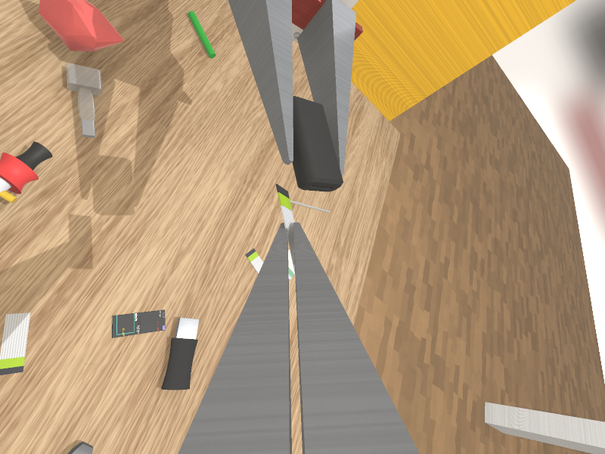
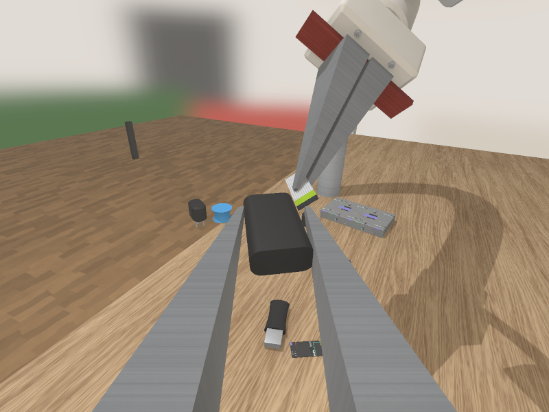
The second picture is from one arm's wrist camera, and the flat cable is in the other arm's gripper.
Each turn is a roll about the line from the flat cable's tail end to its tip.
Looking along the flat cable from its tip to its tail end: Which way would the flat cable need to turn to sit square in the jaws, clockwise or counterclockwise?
counterclockwise
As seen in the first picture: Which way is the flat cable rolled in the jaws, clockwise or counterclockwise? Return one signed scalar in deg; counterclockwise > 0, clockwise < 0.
+22
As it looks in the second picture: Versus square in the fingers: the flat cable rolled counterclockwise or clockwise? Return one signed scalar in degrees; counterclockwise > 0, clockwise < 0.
-22
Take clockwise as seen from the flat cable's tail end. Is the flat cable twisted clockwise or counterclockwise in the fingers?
counterclockwise
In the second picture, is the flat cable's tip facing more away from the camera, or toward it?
toward
